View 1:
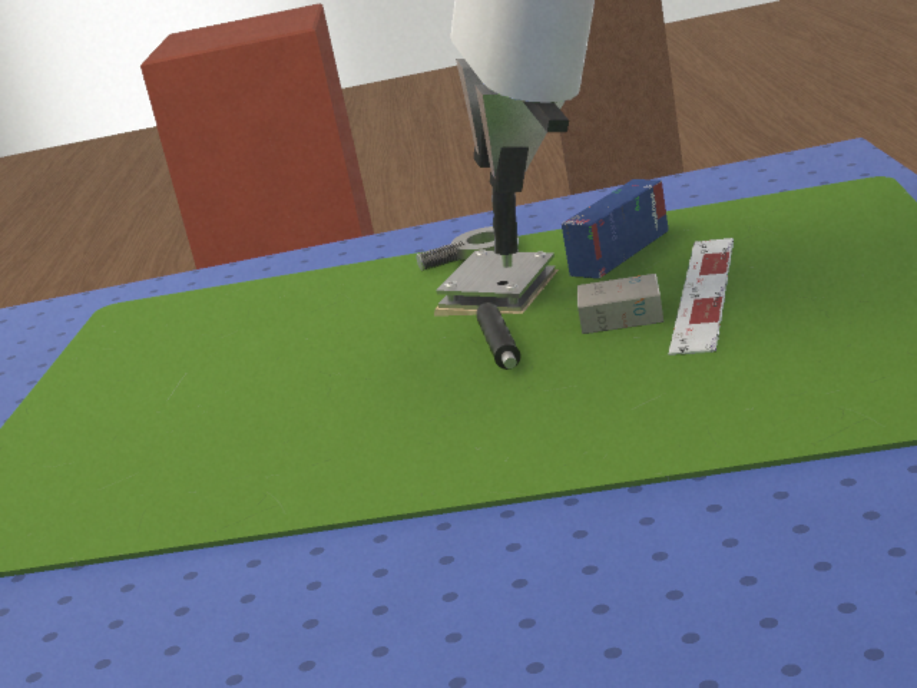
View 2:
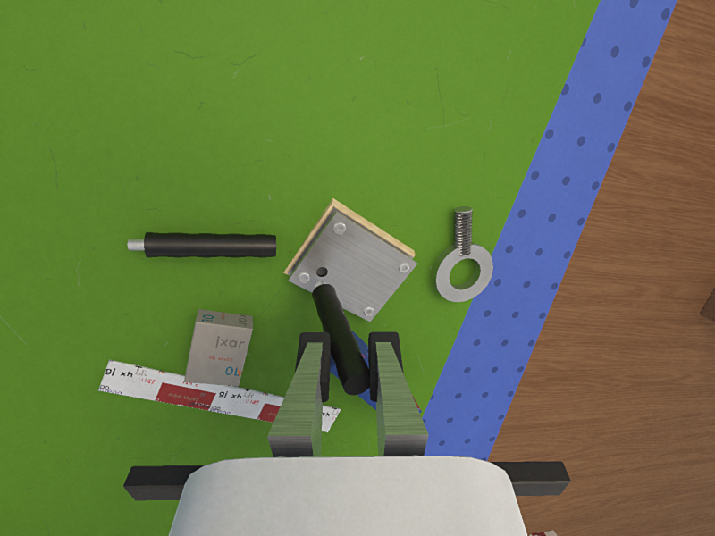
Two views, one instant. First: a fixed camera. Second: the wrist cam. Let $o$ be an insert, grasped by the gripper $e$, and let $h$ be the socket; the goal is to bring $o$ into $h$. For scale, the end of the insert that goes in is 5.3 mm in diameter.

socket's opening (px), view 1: x=502, y=283
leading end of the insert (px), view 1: x=507, y=266
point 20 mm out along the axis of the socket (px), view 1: x=498, y=243
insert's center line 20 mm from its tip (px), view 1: x=505, y=224
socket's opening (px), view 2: x=322, y=272
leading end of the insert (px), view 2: x=320, y=285
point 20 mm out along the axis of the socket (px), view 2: x=327, y=292
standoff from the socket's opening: 8.7 mm
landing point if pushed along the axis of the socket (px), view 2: x=318, y=276
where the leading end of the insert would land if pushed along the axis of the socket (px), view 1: x=508, y=283

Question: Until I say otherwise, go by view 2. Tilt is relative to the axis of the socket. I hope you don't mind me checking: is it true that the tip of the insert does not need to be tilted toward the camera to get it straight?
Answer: Yes

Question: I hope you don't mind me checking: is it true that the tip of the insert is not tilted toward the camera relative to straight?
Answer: No

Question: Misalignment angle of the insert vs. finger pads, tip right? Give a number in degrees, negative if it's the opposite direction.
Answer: -16

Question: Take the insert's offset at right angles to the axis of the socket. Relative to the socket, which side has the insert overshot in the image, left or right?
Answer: Left

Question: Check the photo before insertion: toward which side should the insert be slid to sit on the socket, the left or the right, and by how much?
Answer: The right, 2.4 mm

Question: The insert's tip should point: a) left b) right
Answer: b

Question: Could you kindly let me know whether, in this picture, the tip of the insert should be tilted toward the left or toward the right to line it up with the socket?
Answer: The tip should be tilted toward the right.

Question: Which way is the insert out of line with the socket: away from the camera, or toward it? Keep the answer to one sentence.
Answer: It is out of line away from the camera.

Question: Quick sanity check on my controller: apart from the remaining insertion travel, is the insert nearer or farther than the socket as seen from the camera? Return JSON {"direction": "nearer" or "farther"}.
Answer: {"direction": "farther"}
